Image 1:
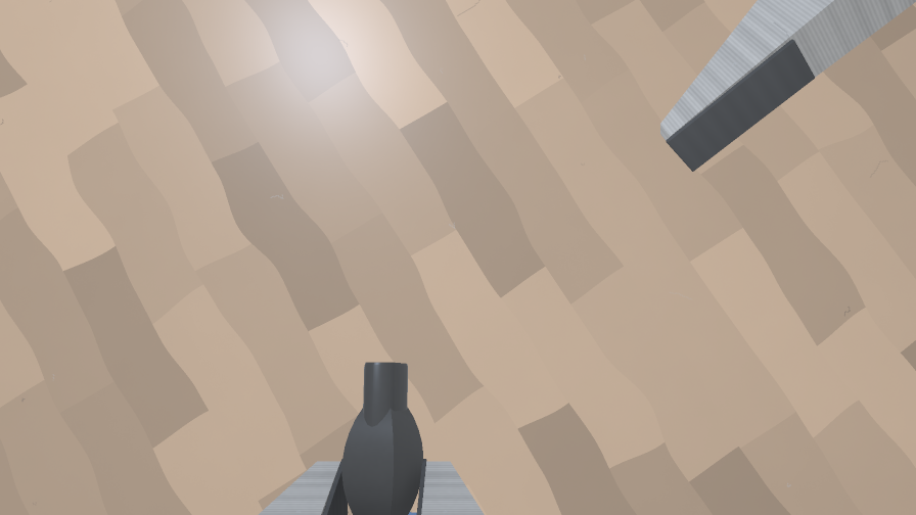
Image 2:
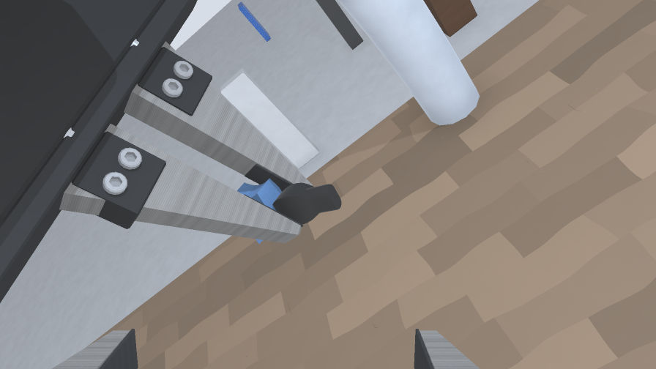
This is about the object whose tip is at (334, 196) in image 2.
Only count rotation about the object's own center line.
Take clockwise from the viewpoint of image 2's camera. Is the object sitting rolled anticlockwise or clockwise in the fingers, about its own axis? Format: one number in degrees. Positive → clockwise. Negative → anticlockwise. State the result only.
18
